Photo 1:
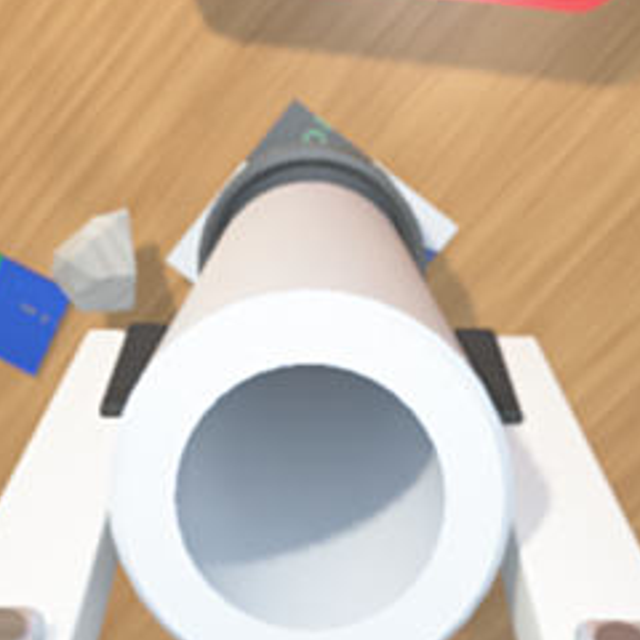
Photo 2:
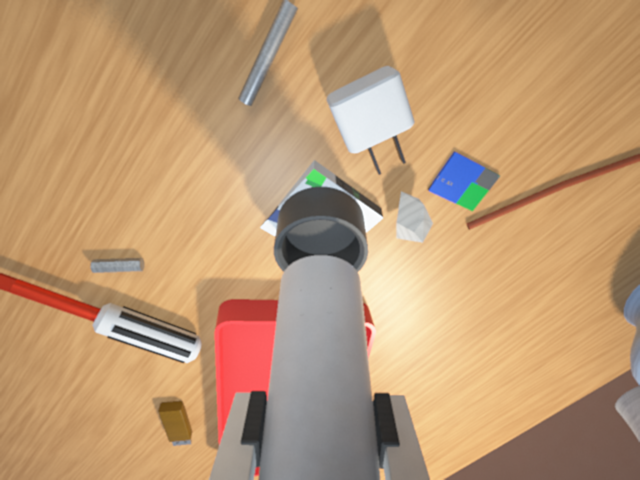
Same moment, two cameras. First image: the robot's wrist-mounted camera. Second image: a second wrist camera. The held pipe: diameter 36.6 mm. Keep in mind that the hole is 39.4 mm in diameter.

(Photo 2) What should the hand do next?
It's lined up and straight, so guide it straight in.
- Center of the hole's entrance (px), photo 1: [311, 263]
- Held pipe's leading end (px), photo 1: [310, 280]
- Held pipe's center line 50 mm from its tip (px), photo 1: [310, 353]
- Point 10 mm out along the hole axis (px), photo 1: [311, 272]
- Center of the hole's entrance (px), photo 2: [320, 253]
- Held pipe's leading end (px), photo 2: [320, 284]
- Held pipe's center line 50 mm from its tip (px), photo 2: [320, 388]
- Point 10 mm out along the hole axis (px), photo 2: [320, 267]
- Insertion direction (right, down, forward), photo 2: [0.01, -0.66, 0.75]
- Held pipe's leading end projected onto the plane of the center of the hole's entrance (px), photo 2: [320, 254]
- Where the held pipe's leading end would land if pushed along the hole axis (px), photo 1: [311, 261]
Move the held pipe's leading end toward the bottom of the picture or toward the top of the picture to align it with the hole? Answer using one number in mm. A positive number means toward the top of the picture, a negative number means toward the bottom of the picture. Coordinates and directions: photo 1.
0
